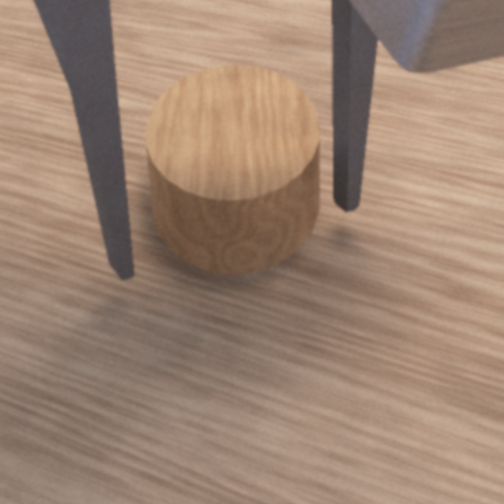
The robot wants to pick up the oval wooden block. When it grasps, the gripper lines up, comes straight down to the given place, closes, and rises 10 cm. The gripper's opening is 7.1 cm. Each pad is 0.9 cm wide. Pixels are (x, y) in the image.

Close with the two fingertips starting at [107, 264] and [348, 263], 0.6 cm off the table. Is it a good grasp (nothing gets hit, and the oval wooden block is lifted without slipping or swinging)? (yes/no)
no
